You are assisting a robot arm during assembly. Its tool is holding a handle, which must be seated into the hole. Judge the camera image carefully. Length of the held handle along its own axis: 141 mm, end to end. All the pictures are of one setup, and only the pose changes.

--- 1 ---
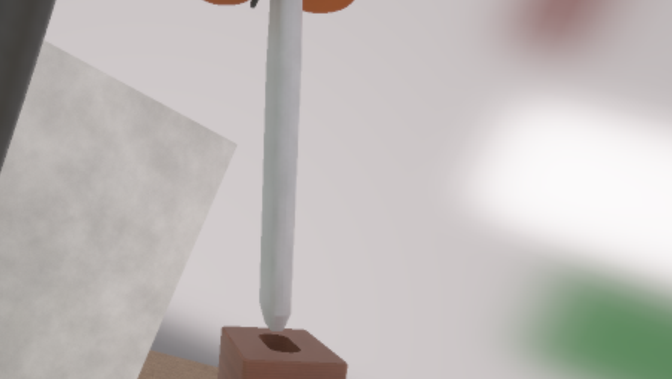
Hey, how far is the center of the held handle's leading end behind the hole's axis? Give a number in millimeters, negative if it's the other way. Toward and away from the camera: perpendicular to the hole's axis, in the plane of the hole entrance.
-3.2
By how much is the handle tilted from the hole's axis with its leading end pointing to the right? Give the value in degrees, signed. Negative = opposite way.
3
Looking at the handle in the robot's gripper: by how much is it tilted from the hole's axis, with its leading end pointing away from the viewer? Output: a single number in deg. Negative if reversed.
4
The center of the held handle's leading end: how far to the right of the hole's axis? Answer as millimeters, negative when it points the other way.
-1.3
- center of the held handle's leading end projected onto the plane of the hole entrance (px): (271, 345)

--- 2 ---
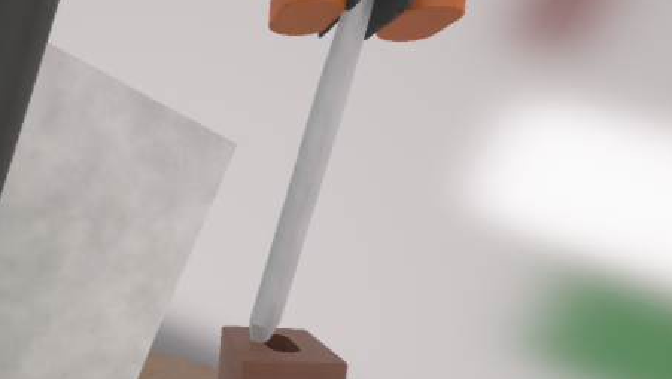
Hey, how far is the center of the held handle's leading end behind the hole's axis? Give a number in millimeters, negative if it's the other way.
-1.4
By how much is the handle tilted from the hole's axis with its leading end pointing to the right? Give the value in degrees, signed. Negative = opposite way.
-11
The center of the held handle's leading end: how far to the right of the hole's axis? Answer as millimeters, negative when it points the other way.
-4.0
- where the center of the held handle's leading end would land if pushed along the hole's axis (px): (259, 342)

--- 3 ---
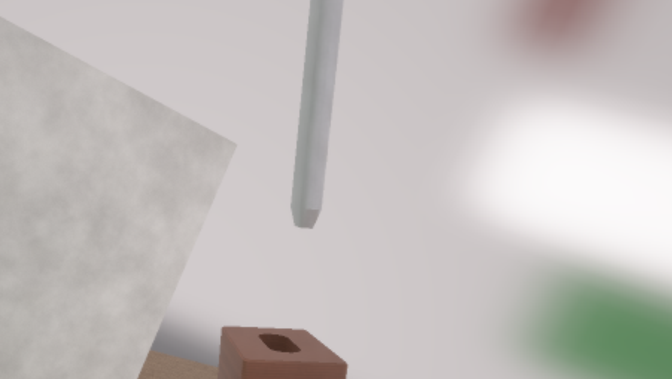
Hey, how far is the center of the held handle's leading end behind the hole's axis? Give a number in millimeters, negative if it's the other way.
4.7
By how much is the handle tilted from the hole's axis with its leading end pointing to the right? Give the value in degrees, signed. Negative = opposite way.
0
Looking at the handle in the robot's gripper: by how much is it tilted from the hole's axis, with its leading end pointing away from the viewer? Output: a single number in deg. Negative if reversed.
0
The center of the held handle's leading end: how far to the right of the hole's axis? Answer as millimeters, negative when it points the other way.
2.7
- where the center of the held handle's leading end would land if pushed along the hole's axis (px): (291, 339)

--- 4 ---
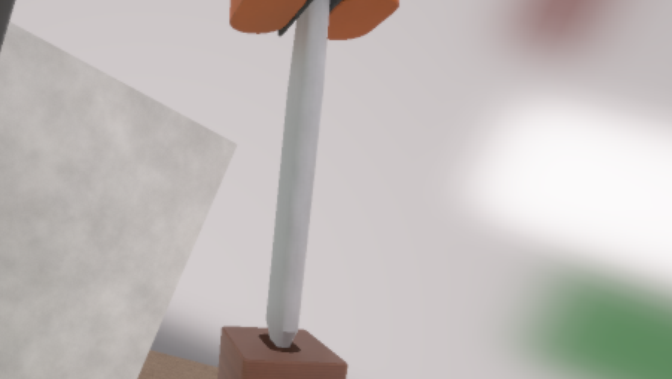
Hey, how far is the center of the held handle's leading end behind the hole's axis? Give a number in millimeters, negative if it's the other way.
-0.7
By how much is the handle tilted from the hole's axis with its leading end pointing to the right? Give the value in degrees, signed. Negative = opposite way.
0
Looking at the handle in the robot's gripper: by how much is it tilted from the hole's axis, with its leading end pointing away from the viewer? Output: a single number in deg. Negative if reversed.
0
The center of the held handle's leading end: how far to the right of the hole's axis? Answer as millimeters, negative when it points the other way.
0.2
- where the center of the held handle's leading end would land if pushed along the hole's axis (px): (279, 343)

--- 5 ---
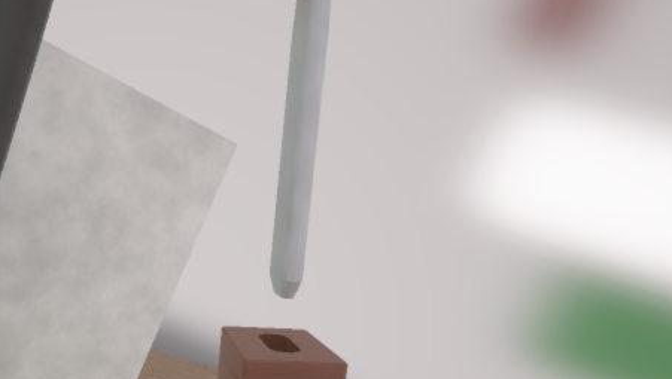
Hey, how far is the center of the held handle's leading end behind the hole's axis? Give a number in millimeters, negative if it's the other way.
0.0
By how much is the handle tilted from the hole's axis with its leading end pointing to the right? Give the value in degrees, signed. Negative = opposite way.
0
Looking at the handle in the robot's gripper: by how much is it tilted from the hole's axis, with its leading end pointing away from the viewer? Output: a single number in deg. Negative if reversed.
0
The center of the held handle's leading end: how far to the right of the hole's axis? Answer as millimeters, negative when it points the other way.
0.0
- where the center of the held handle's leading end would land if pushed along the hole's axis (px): (278, 342)

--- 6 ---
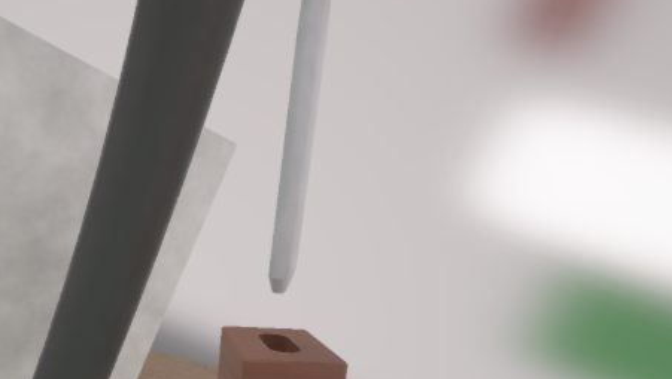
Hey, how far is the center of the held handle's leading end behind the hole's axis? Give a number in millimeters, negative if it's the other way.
5.8
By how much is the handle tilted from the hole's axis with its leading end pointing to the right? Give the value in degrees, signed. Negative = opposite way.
-1
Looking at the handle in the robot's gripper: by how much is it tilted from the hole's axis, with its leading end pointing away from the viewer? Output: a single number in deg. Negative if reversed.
7
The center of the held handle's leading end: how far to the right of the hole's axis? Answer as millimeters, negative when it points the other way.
-0.7
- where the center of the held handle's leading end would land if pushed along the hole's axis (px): (275, 336)
